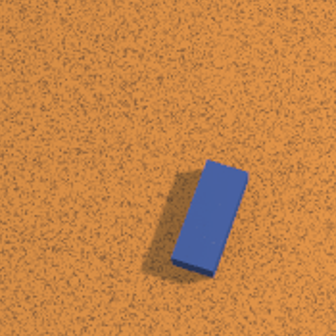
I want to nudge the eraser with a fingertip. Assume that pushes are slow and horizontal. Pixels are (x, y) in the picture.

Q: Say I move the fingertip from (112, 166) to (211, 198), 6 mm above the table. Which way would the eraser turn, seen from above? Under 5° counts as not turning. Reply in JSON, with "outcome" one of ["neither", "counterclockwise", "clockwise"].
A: {"outcome": "clockwise"}
